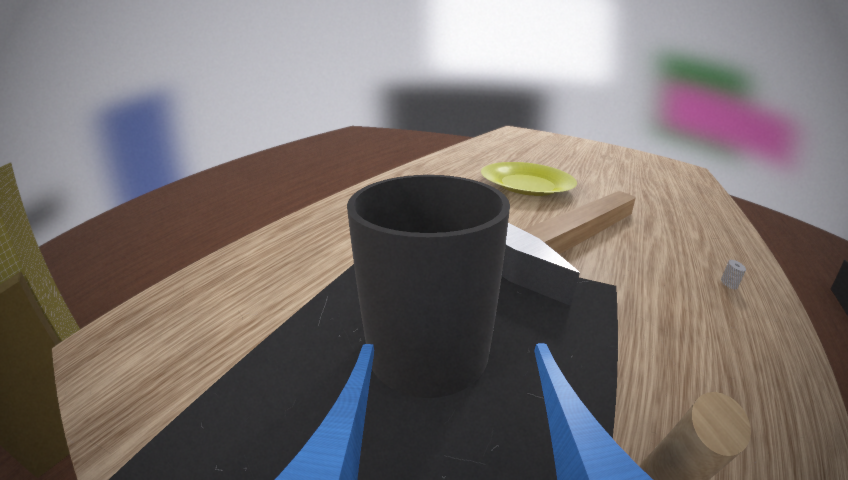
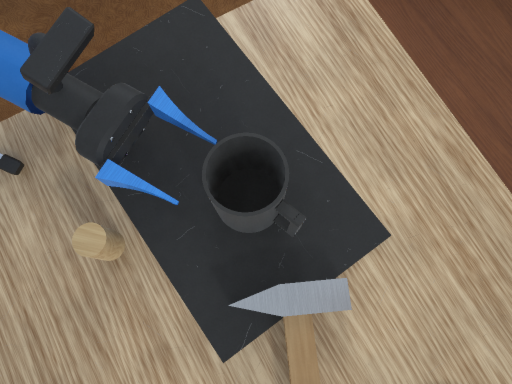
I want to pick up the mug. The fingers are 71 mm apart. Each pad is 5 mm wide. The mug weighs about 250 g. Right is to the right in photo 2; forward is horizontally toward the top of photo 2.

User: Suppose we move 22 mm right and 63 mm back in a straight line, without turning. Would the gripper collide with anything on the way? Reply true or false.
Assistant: true
